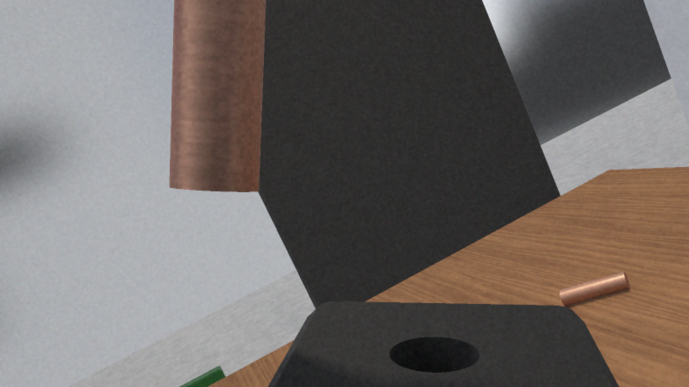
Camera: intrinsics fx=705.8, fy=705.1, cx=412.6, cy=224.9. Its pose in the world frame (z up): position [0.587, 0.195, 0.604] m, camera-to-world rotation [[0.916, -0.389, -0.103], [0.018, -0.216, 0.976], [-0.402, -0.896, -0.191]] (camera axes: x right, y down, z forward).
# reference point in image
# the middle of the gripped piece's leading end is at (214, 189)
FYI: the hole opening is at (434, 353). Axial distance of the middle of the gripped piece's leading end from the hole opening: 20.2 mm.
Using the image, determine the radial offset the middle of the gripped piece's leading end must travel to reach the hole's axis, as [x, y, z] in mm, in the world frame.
[25.9, -4.9, -11.4]

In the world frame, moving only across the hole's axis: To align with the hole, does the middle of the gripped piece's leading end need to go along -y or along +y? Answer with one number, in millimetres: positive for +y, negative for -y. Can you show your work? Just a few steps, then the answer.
Move right ≈ 27.2 mm, along [0.90, 0.15, -0.40]
Move farther from the camera ≈ -9.0 mm, along [-0.13, 0.99, 0.06]
y: 27.2 × 0.15 + -9.0 × 0.99 = -4.8 mm
So: -4.8

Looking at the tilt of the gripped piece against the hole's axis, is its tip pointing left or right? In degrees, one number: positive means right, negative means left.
-4

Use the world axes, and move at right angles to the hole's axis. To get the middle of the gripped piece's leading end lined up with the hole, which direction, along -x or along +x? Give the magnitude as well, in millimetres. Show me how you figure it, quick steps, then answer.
Move right ≈ 27.2 mm, along [0.90, 0.15, -0.40]
Move farther from the camera ≈ -9.0 mm, along [-0.13, 0.99, 0.06]
x: 27.2 × 0.9 + -9.0 × -0.13 = 25.6 mm
So: +x, 25.6 mm

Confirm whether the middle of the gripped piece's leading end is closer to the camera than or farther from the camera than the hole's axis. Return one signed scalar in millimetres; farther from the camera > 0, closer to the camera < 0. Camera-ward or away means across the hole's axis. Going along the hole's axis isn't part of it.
+9.0

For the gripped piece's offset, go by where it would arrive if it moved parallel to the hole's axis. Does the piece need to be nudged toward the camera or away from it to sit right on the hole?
Toward it

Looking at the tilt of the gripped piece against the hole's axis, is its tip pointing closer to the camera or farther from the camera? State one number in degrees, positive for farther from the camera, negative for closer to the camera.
-7

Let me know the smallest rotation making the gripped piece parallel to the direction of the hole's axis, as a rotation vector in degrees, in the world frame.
[7, -3, -3]

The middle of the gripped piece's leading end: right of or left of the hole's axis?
left

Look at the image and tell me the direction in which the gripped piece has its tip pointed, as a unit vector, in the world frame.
[-0.45, -0.13, -0.88]

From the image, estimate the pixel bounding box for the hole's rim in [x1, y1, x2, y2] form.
[389, 336, 479, 372]

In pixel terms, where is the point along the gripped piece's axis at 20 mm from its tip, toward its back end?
(219, 30)

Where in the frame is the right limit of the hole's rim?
(478, 351)

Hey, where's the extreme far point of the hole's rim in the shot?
(427, 336)

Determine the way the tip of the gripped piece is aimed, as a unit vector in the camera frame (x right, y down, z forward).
[-0.06, 0.99, 0.09]

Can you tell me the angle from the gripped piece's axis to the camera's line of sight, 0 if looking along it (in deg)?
87°

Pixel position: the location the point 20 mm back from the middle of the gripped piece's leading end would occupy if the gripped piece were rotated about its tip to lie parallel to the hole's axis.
(205, 27)

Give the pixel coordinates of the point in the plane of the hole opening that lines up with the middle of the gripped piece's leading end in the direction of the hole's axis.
(223, 337)
